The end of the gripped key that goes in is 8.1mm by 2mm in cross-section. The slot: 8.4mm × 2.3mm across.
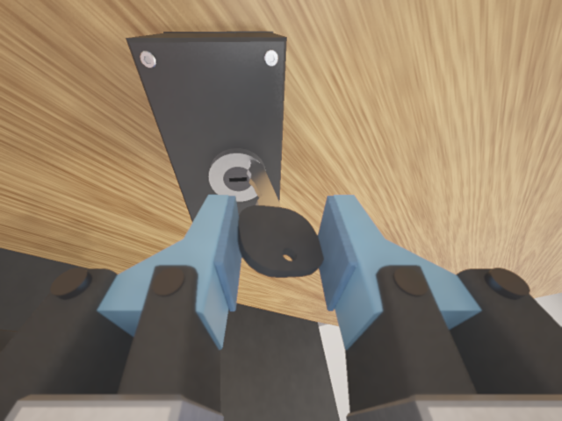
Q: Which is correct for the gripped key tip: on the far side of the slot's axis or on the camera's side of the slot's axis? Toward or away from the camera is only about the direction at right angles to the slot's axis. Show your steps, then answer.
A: Tip at (251,161), slot at (238,179)
Gap along the axis ≈ 0.9 mm
Pushed straight in, it lands at (251,160)
Its miss has a component of 19.0 px towards the camera
Scale that way ≈ 1.89 px/mm
Offset = 19.0 / 1.89 = 10.1 mm
=> Camera's side
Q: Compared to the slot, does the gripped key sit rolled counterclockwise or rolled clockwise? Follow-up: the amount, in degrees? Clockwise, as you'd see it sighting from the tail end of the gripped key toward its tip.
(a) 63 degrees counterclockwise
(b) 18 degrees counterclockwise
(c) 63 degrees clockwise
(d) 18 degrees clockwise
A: d
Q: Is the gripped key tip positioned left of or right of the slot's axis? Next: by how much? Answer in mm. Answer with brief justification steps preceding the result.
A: Tip at (251,161), slot at (238,179)
Gap along the axis ≈ 0.9 mm
Pushed straight in, it lands at (251,160)
Its miss has a component of 13.9 px right
Scale that way ≈ 2.2 px/mm
Offset = 13.9 / 2.2 = 6.3 mm
=> Right, 6.3 mm
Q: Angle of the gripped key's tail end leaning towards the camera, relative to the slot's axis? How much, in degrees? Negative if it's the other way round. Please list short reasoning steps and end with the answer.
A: Tip at (251,161)
50 mm back along its center line: (285,253)
If it were straight, that would be at (258,257)
The difference has a component of 1.7 px towards the camera
At about 2.28 px/mm, that's 1.7 / 2.28 = 0.7 mm
Its tail end leans asin(0.7 / 50) = 1° that way, so its tip points away from the camera
=> 1
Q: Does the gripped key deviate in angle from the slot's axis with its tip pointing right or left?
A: Left
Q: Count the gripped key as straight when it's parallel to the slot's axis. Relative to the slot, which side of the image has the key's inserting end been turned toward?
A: Left
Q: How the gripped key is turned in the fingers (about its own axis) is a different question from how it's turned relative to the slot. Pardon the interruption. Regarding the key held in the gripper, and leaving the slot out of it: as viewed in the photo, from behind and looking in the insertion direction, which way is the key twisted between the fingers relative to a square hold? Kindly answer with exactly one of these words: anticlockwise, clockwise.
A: clockwise
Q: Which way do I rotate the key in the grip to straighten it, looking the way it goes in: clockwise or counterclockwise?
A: counterclockwise
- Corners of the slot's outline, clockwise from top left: (228,178), (247,177), (247,181), (229,182)
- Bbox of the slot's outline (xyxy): [228, 177, 247, 182]
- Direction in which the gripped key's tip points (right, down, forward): [-0.24, -0.64, 0.73]
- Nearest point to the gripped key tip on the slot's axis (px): (238,180)
